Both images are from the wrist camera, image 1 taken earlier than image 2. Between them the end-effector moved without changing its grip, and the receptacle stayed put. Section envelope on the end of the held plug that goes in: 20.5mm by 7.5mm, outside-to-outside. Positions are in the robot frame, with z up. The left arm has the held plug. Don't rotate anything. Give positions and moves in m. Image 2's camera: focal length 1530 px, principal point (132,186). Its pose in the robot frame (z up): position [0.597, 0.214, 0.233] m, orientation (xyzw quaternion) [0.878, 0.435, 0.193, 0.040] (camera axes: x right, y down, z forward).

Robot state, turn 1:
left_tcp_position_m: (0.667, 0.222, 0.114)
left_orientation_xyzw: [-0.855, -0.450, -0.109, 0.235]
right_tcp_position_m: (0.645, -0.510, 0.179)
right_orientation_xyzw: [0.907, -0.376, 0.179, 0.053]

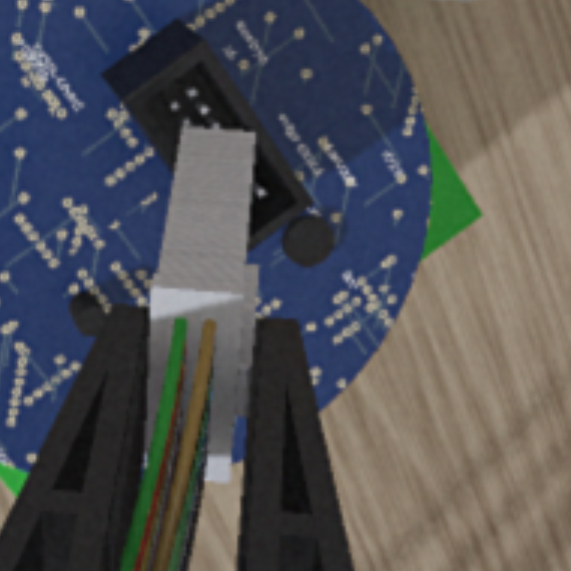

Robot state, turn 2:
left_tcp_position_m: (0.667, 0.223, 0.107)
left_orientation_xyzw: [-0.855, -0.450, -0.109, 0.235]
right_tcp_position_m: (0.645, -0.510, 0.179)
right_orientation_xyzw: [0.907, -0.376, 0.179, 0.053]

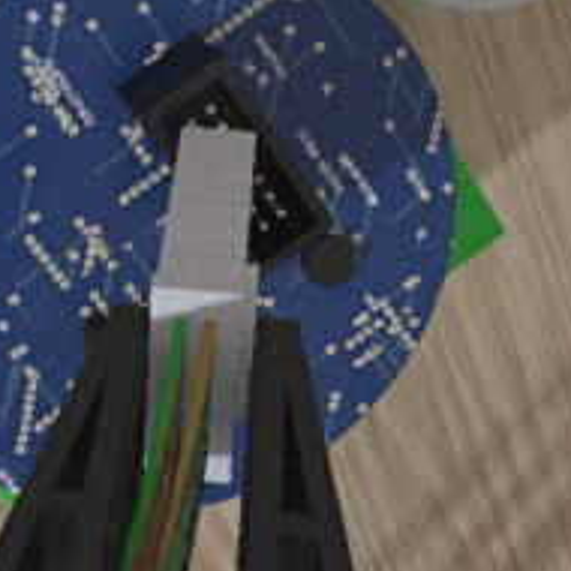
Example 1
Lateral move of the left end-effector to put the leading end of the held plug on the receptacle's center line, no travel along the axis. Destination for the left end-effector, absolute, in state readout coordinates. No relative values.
(0.667, 0.228, 0.107)
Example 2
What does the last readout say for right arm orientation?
[0.907, -0.376, 0.179, 0.053]
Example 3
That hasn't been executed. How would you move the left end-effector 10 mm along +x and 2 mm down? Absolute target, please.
(0.677, 0.223, 0.105)
